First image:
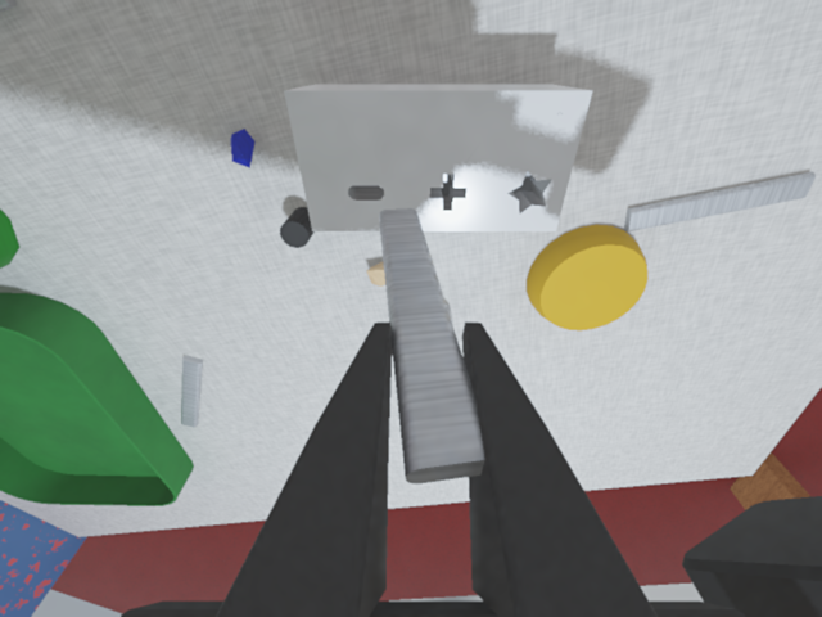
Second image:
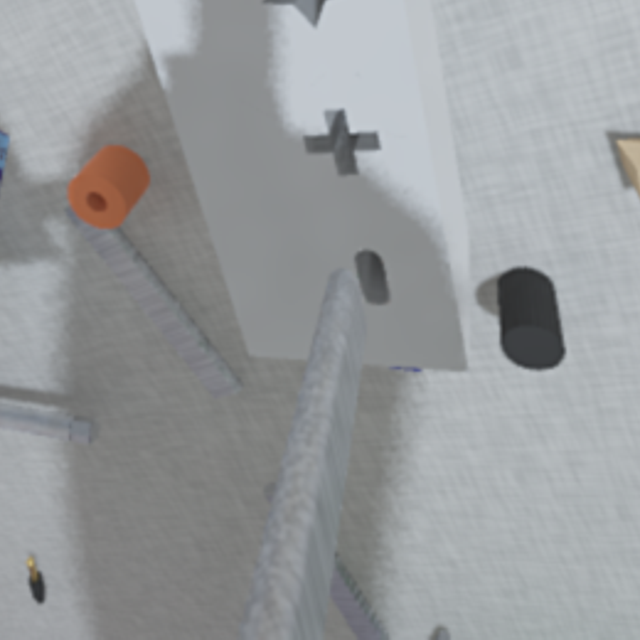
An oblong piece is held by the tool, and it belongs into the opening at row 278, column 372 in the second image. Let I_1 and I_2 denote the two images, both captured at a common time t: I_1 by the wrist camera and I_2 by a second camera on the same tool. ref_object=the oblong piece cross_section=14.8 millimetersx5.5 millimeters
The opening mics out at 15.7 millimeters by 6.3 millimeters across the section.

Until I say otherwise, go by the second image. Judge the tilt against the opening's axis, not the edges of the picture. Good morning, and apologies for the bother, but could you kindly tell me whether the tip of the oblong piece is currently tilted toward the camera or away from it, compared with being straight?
Away

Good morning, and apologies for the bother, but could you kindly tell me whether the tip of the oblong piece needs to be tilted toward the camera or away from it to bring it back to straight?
Toward

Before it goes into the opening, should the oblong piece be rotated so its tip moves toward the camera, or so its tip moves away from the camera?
It should be rotated so its tip moves toward the camera.

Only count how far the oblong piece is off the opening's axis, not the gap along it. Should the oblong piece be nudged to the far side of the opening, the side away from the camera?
Yes

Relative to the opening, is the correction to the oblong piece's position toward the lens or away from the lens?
Away from the lens

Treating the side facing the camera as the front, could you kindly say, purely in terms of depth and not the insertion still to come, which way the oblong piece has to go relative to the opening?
Toward the back

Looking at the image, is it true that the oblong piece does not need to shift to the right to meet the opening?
No

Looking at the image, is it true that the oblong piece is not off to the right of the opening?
Yes

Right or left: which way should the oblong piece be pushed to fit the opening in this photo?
It should be pushed to the right.
